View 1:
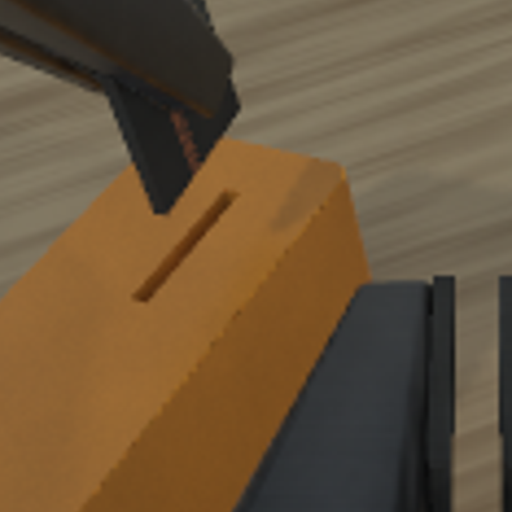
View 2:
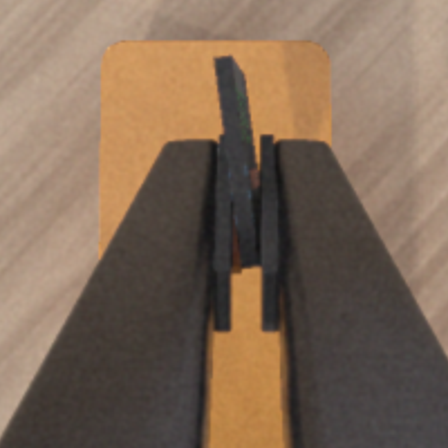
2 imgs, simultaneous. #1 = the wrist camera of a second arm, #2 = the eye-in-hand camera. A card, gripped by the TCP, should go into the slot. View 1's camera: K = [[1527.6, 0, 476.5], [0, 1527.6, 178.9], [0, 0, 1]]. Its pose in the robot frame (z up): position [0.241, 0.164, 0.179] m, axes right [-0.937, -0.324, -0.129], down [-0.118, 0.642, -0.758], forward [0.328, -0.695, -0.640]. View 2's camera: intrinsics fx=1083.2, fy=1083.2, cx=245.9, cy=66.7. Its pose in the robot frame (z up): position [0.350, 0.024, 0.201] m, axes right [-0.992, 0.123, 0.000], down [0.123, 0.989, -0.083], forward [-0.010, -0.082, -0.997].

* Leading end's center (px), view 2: x=249, y=159

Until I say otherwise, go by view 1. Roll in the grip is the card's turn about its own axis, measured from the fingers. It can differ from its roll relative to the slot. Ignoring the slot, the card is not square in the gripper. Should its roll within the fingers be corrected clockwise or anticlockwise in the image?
Clockwise

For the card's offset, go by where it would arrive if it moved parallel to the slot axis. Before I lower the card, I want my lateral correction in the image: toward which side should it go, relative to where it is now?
The left.

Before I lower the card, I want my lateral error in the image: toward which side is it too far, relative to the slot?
The right.
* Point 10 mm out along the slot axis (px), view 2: x=231, y=194
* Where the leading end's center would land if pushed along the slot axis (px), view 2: x=249, y=159
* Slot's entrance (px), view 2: x=232, y=192
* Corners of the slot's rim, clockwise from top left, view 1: x=225, y=188, x=241, y=192, x=146, y=303, x=130, y=298
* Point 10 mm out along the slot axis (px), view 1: x=169, y=192
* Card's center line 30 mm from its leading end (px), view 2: x=237, y=161
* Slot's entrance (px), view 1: x=187, y=243
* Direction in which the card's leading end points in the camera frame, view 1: [0.17, 0.76, 0.62]

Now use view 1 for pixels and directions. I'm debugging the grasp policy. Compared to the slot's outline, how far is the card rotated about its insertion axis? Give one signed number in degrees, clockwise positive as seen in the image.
-8°

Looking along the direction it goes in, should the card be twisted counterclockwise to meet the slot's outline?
No.

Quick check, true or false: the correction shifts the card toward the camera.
True

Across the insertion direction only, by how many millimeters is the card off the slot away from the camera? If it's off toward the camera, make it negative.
+1.6 mm
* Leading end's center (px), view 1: x=199, y=160

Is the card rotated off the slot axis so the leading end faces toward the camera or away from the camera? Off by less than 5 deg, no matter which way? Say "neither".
neither
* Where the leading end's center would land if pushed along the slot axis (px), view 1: x=220, y=225
